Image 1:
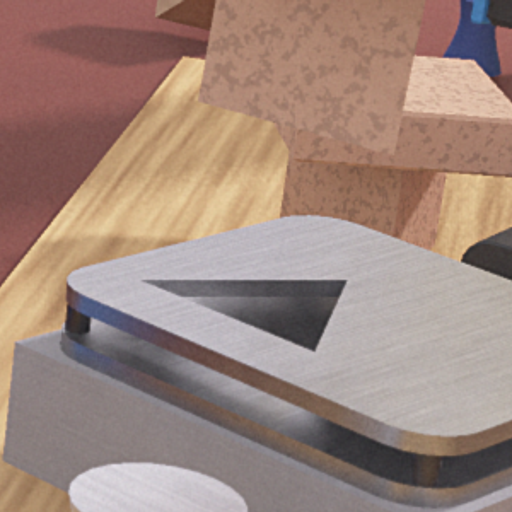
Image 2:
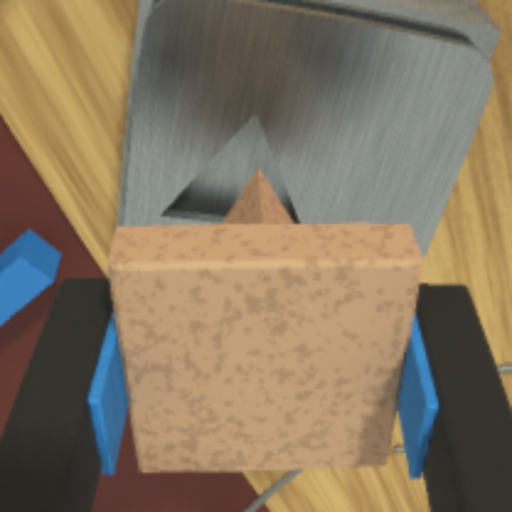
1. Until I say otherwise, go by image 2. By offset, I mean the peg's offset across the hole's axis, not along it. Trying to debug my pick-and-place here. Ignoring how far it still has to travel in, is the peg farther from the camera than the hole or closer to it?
Closer
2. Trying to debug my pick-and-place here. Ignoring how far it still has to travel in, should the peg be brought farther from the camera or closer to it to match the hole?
Farther
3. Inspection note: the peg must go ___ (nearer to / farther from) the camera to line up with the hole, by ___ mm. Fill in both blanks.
Farther from, 4.8 mm
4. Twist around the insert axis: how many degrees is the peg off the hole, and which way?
10°, counterclockwise
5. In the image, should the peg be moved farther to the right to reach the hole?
No
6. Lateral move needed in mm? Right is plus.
-4.0 mm
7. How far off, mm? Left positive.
-4.0 mm
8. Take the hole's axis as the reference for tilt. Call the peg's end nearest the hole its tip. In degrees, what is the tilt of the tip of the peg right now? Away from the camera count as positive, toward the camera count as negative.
+6°
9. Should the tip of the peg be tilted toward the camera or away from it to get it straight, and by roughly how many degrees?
Toward the camera, 6°
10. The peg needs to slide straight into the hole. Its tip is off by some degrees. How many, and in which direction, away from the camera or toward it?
6 degrees, away from the camera.
